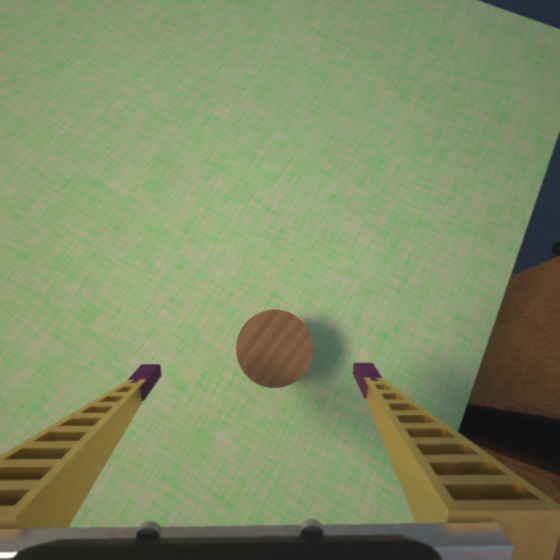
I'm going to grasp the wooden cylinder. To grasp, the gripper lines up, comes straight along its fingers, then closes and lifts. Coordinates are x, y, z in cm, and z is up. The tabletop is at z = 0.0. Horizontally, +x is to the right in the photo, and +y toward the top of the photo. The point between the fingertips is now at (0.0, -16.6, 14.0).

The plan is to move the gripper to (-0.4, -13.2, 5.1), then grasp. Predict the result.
It's held firmly, and lifts cleanly.

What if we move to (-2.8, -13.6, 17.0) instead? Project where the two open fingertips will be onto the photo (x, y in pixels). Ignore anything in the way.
(80, 296) and (301, 295)

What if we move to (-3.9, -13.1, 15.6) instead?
(76, 294) and (274, 293)

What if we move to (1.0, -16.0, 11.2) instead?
(197, 359) and (357, 357)

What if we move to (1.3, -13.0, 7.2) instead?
(217, 320) and (345, 319)

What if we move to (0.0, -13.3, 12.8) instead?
(176, 308) and (343, 307)

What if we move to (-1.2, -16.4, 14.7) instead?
(133, 364) and (331, 363)

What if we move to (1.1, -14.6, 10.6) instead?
(203, 336) and (355, 335)
